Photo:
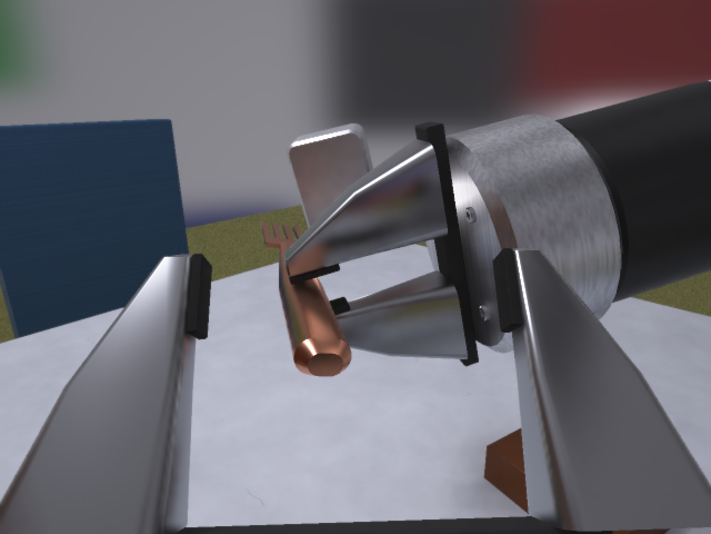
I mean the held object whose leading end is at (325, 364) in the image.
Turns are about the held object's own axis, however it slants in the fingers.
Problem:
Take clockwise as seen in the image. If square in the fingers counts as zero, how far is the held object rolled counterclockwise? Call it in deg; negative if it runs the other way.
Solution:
-24
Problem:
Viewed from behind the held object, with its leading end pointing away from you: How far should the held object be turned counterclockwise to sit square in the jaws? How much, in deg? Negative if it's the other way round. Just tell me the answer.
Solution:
-24
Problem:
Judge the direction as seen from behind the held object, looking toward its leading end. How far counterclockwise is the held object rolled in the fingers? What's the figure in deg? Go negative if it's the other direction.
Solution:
24
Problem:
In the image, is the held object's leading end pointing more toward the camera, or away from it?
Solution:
toward
